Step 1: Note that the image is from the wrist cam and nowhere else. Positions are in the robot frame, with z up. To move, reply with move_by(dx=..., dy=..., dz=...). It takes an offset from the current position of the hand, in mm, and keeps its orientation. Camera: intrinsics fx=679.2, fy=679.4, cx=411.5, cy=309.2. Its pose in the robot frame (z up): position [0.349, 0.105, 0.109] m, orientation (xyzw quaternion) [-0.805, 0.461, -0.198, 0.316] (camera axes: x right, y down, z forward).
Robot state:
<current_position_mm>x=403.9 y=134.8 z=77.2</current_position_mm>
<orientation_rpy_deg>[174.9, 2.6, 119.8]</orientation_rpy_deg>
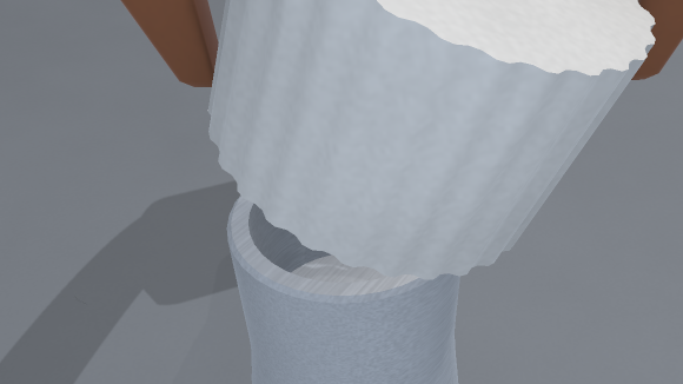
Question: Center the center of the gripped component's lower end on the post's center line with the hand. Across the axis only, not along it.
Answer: move_by(dx=1.1, dy=5.4, dz=0.0)
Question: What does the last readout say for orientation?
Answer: [174.9, 2.6, 119.8]
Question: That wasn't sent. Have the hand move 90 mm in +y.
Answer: move_by(dx=0.0, dy=90.0, dz=0.0)
